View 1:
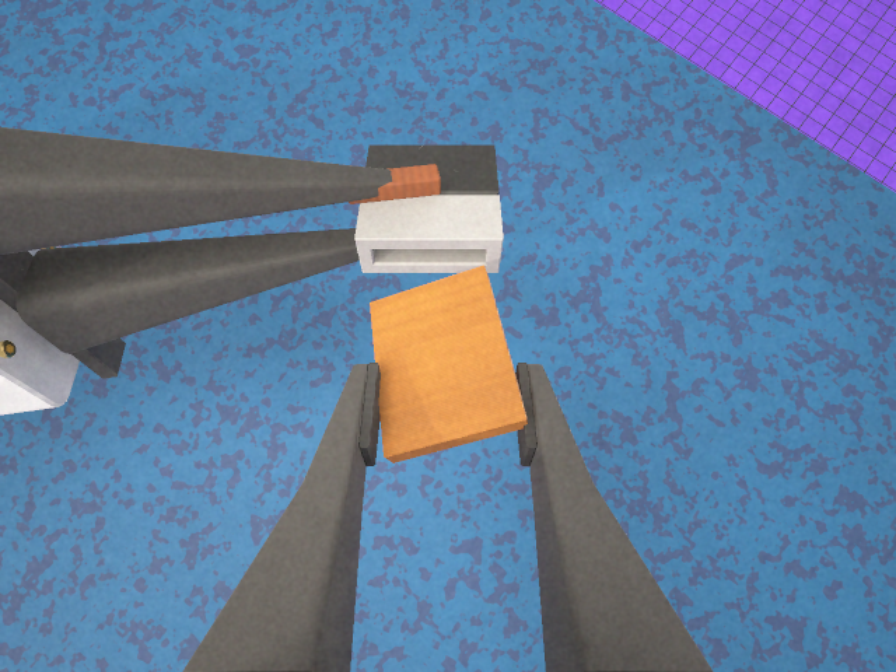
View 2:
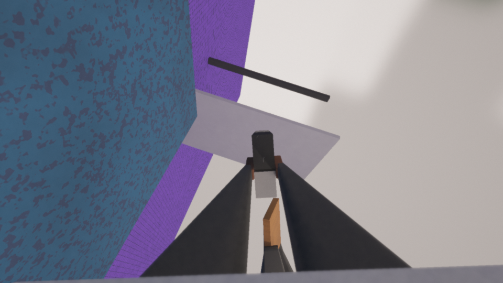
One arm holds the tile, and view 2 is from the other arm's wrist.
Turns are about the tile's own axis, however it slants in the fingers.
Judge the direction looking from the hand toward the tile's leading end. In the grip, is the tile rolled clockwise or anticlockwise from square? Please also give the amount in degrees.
anticlockwise, 17°
